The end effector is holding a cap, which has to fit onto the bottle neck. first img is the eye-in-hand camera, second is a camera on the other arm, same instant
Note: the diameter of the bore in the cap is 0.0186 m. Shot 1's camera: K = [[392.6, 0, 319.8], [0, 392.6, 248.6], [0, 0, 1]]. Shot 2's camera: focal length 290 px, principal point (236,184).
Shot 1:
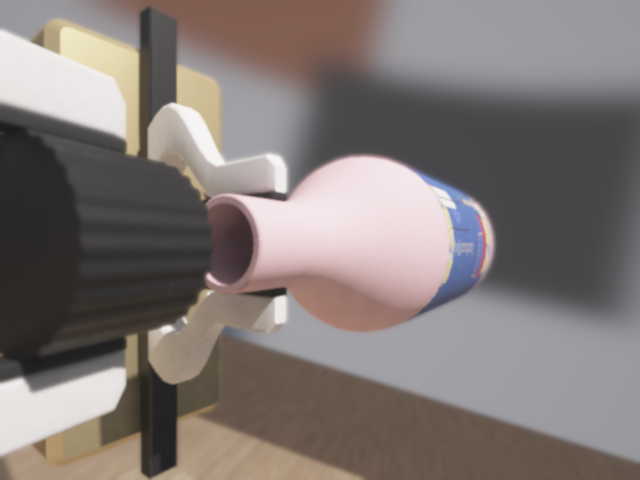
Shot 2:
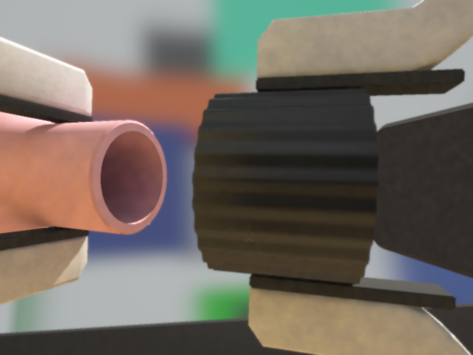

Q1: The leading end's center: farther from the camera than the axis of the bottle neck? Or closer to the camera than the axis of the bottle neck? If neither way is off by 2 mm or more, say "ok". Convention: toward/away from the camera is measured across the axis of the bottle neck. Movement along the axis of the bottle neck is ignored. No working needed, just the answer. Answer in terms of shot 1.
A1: ok
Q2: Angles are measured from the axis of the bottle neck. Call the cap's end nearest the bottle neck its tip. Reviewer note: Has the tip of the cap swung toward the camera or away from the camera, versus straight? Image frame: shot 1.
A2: The tip has swung 7° away from the camera.
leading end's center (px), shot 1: (148,245)
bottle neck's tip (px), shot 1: (222,244)
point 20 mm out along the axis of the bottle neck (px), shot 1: (107,243)
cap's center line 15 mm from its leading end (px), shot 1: (32,244)
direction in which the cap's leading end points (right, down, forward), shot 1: [0.44, -0.01, 0.90]
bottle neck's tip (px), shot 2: (136,177)
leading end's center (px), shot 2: (222,182)
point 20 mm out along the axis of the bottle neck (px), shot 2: (261,182)
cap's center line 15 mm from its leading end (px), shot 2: (335,185)
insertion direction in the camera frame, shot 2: [-0.94, -0.04, 0.34]
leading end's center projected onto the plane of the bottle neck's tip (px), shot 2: (137,179)
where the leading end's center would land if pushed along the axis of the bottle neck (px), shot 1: (224,245)
